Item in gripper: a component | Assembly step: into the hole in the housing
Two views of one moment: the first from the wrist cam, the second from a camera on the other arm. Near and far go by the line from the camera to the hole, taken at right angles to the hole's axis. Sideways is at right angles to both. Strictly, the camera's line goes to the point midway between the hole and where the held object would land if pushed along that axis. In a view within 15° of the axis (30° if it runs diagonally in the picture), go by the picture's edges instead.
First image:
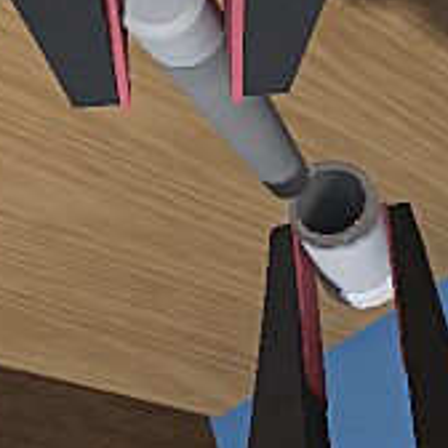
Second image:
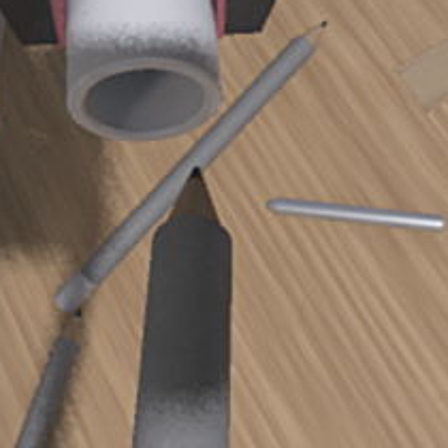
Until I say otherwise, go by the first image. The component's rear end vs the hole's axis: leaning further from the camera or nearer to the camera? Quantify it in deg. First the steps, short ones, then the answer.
If it were straight, the component would be seen about 28° from end-on
It's seen about 9° from end-on
Its rear end leans 28 - 9 = 19° nearer to the camera, so its leading end points further from the camera
Answer: nearer, 19°
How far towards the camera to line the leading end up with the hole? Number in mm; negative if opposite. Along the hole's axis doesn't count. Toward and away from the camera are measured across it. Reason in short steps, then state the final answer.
The first image: leading end at [292, 183], hole at [329, 201]
The second image: leading end at [196, 168], hole at [144, 104]
Let g be the gap along the axis, d the offset away from the first image's camera, and s the offset to the right in the first image
s ≈ -4.7 mm
In the first image it looks 6.7 mm out along the axis: 0.44 g + 0.9 d + 0.02 s = 6.7
In the second image it looks 7.8 mm out along the axis: 0.85 g + 0.49 d + 0.19 s = 7.8
Solving: g = 8.2 mm, d = 3.5 mm
Answer: 3.5
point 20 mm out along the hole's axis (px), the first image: [307, 160]
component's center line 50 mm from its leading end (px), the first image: [265, 145]
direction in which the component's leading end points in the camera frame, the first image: [0.16, 0.13, 0.98]
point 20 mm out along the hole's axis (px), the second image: [153, 258]
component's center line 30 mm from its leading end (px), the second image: [184, 387]
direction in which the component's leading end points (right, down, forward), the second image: [0.08, -0.65, 0.76]
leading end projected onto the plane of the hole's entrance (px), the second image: [191, 108]
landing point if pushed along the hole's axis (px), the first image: [301, 199]
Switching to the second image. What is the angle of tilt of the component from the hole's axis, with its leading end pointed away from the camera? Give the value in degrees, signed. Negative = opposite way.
18
